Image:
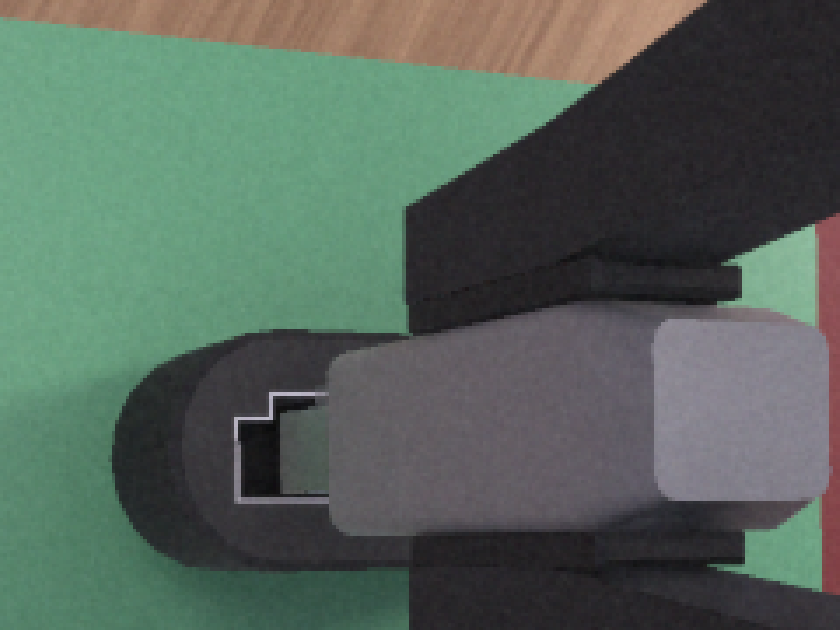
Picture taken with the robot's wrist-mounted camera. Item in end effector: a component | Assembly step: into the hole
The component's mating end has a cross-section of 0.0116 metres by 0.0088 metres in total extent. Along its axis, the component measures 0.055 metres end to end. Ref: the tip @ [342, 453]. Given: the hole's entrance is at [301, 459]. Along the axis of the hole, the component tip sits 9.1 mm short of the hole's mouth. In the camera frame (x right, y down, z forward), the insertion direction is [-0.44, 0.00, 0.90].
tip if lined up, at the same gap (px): [343, 454]
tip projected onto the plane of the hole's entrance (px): [301, 459]

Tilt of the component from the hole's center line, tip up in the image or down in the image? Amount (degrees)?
1° up

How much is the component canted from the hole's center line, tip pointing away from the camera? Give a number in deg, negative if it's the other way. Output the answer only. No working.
-1

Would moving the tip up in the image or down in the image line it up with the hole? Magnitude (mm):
0.0 mm

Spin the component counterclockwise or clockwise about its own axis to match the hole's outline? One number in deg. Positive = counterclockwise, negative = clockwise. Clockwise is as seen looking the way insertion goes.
0
